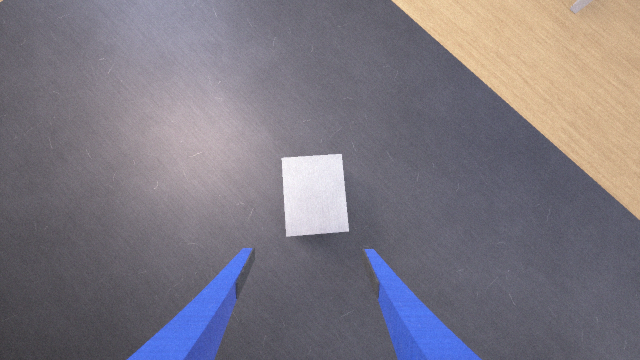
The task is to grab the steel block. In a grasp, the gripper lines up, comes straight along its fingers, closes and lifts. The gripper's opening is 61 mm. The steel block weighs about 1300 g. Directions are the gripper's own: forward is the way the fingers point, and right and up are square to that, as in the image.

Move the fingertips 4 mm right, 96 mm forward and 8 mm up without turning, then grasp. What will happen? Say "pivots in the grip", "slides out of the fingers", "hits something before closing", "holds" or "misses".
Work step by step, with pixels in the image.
Open fingertips: [281, 196] and [346, 197]
Their height above the table: 16 mm
Way in: clear.
The fingers overlap it by 42 mm from their tips.
Width at the pads: 49 mm
Once gripped, the pads press on it about 5° from head-on.
Weight: about 1300 g
Center of mass: [314, 197]
The pads can hold that.
Answer: holds

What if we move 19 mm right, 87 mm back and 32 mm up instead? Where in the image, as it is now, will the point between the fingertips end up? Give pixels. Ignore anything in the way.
[395, 303]

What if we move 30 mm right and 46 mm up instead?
[366, 175]
